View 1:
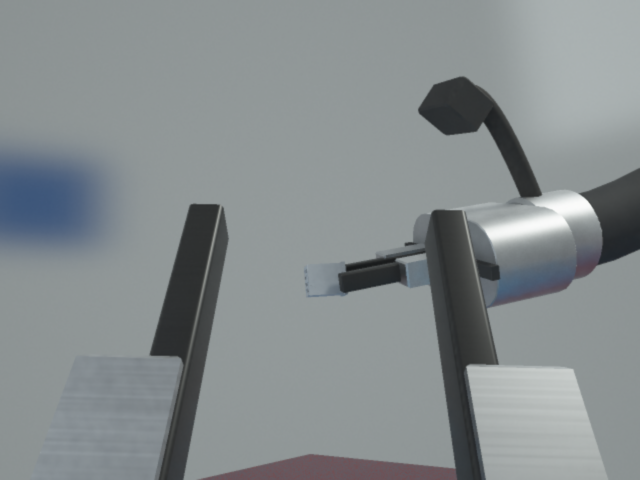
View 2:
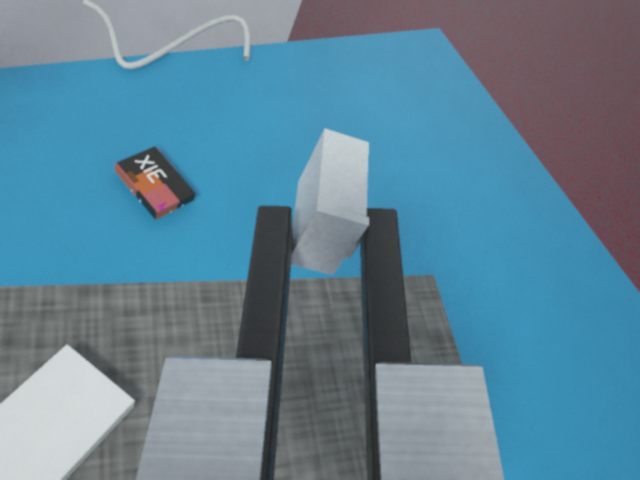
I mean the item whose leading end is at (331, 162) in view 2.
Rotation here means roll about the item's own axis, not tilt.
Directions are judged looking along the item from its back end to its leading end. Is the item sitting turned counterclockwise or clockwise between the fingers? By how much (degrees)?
clockwise, 19.2 deg
